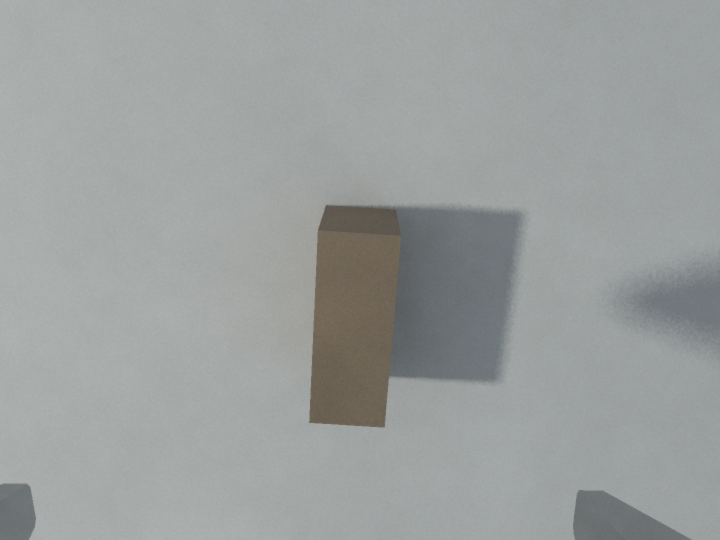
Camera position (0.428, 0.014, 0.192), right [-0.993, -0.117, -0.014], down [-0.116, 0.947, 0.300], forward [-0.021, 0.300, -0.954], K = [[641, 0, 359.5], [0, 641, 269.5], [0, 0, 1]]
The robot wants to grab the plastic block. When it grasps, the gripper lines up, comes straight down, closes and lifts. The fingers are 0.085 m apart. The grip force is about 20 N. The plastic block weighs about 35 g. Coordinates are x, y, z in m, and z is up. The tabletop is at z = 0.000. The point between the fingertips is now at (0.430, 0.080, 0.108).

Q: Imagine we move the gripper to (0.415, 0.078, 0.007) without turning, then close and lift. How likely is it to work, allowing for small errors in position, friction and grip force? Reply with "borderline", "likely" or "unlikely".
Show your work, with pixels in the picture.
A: Open fingertips: (245, 288) and (523, 291)
Their height above the table: 0.007 m
Way in: clear.
The fingers overlap it by 0.025 m from their tips.
Width at the pads: 0.021 m
Once gripped, the pads press on it head-on.
Weight: about 35 g
Center of mass: (354, 312), 0.004 m horizontally from the middle of where it's gripped
The pads can hold that.
Answer: likely

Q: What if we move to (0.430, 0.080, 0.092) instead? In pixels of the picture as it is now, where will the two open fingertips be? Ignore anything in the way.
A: (76, 447) and (548, 452)

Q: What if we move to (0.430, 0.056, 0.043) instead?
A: (164, 247) and (513, 250)

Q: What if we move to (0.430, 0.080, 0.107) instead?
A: (34, 501) and (574, 507)
